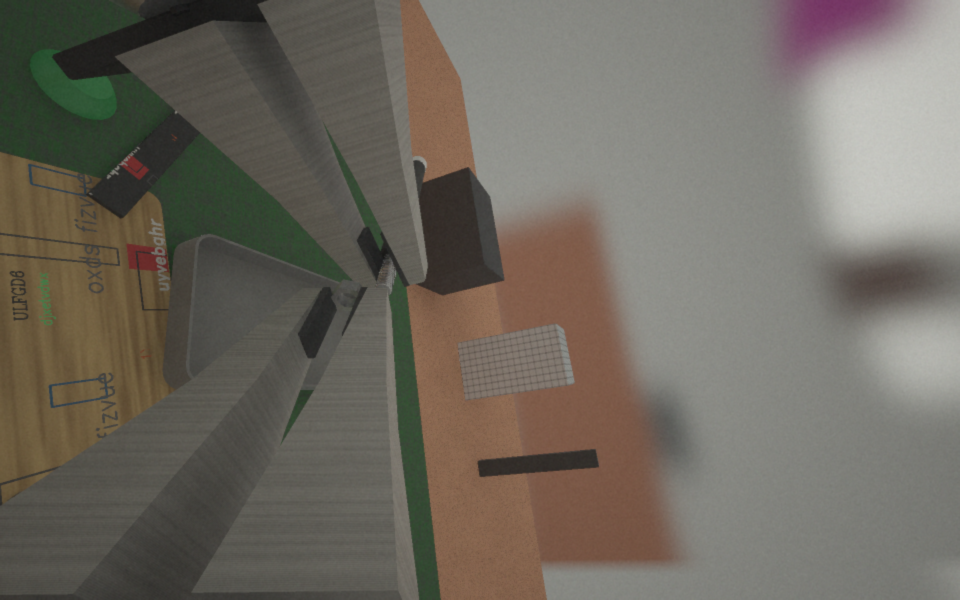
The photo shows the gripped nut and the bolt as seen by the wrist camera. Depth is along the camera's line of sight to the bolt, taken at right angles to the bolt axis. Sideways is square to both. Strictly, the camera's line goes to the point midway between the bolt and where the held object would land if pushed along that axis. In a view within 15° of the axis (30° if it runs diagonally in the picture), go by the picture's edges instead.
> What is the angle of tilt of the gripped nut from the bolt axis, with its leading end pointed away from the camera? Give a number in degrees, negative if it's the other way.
0
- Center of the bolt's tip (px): (382, 290)
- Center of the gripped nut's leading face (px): (350, 291)
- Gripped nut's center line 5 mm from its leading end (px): (347, 300)
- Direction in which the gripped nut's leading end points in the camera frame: [-0.03, -0.63, 0.78]
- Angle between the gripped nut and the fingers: 2 degrees
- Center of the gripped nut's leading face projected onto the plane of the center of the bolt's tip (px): (351, 290)
